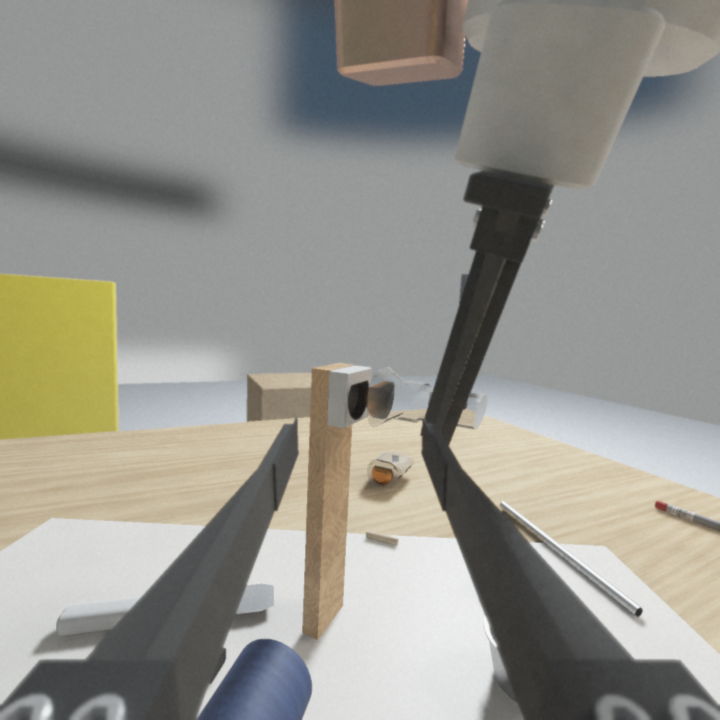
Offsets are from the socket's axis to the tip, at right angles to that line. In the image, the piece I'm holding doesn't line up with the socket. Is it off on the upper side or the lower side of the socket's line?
upper

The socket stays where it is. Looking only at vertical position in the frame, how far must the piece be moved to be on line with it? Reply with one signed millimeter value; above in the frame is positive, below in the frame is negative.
-2 mm

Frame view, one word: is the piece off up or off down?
up
